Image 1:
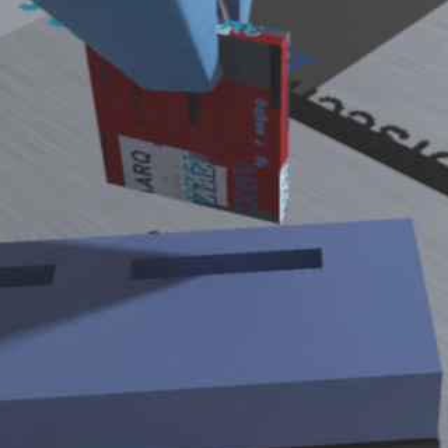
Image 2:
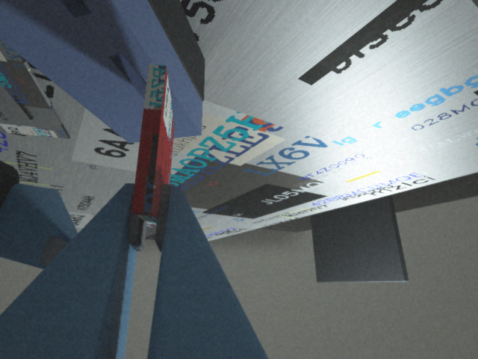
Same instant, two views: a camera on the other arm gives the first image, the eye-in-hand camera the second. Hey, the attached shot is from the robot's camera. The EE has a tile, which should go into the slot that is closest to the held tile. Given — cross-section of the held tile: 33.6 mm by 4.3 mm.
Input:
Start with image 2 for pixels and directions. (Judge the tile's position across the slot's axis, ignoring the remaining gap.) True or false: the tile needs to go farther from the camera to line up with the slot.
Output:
True

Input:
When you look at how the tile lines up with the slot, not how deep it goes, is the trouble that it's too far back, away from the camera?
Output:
No

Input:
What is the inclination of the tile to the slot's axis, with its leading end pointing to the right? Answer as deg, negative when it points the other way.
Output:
1

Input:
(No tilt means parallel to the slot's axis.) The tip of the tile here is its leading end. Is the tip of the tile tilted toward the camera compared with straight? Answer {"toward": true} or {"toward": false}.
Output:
{"toward": true}

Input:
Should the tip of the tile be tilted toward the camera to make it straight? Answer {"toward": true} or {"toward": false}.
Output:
{"toward": false}

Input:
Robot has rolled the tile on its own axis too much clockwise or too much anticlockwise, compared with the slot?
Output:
clockwise

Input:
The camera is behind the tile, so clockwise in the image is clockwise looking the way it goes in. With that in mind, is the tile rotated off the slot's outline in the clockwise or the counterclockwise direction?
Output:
It's rotated off in the clockwise direction.

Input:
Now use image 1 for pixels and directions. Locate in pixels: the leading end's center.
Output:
(196, 196)

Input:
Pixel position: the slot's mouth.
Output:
(226, 263)

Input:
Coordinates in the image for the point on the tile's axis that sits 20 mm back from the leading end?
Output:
(190, 110)

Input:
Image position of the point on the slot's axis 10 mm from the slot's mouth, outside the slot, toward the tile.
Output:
(220, 222)

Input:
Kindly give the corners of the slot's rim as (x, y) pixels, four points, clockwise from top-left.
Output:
(132, 259), (321, 247), (322, 268), (128, 279)

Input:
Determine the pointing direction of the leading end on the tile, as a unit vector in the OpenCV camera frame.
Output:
[-0.04, 0.77, 0.64]

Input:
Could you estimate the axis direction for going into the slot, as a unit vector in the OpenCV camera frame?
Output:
[0.03, 0.80, 0.60]

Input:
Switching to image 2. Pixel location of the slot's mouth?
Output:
(145, 91)

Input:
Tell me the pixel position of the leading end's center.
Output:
(164, 98)

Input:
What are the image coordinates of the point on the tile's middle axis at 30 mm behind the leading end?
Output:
(154, 192)

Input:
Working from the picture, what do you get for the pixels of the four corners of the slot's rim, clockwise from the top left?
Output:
(107, 56), (123, 53), (172, 116), (160, 118)

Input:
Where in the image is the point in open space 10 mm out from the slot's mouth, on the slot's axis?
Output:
(142, 116)

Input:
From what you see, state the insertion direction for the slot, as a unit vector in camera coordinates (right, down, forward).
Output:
[-0.02, -0.94, 0.33]

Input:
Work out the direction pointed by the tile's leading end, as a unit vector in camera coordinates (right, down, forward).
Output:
[0.02, -0.97, 0.26]

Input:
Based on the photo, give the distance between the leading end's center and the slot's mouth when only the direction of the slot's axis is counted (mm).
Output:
7.8 mm

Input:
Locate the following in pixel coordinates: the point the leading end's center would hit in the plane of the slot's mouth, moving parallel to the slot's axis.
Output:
(165, 77)

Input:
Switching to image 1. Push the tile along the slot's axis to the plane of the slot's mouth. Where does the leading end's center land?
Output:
(201, 227)

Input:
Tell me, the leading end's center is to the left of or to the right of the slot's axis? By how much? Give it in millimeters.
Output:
left, 3.6 mm

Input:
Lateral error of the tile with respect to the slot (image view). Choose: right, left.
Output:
Left
